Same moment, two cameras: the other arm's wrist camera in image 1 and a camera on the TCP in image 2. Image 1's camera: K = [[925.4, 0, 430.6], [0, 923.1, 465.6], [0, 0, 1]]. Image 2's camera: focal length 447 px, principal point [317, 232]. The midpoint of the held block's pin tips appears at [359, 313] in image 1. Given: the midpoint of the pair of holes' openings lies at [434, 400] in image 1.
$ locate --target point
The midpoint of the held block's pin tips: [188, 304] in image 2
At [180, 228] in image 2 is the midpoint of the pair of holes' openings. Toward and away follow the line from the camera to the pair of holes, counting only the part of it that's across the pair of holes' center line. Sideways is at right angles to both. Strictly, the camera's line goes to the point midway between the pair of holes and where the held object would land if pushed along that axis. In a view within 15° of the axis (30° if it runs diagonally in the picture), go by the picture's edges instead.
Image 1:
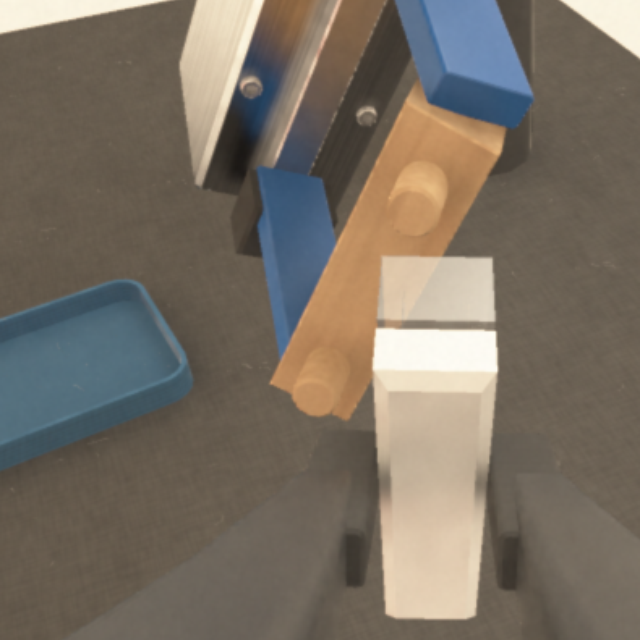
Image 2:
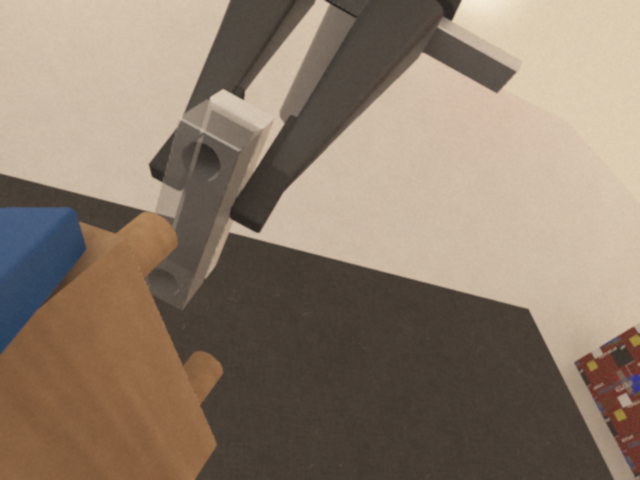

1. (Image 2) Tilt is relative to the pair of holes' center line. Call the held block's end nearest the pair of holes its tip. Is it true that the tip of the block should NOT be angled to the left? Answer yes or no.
no
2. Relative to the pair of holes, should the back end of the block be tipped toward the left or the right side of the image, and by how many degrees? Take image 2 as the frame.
Toward the right side, 4 degrees
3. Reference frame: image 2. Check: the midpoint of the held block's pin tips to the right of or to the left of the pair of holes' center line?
Right
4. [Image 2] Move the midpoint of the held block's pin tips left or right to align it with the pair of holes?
Left
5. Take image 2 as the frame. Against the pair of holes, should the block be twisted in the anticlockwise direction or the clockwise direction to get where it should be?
clockwise
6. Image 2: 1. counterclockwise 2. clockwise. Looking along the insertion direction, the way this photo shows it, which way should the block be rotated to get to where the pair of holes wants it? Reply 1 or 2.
2
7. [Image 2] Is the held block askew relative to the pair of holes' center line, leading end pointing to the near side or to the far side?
Near side
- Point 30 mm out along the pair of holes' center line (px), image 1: [436, 279]
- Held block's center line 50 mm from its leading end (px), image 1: [406, 201]
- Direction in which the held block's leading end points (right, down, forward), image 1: [-0.14, 0.61, -0.78]
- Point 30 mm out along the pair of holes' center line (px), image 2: [102, 308]
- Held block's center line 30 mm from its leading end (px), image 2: [75, 430]
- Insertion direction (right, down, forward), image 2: [0.25, -0.53, 0.81]
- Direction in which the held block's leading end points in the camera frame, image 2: [0.44, -0.60, 0.67]
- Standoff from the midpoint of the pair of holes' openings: 19.9 mm
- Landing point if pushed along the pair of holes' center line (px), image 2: [227, 252]
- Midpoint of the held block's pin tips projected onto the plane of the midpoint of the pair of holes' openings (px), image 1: [351, 397]
